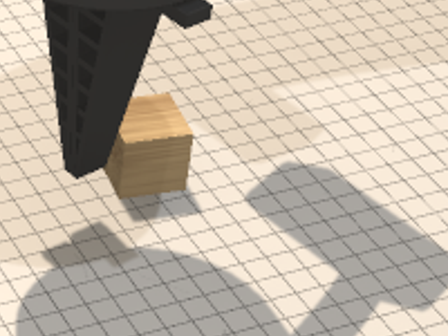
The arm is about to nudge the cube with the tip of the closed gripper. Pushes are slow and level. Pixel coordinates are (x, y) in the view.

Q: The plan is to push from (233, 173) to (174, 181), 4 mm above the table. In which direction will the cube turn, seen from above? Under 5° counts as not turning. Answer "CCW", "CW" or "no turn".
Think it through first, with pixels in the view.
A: In the view, it goes mostly left.
The center of mass is at (144, 145). Projected to the push's height, it's at (141, 163).
The push's line passes below the center of mass.
Pushing left, below the center of mass, turns it clockwise.
Answer: CW
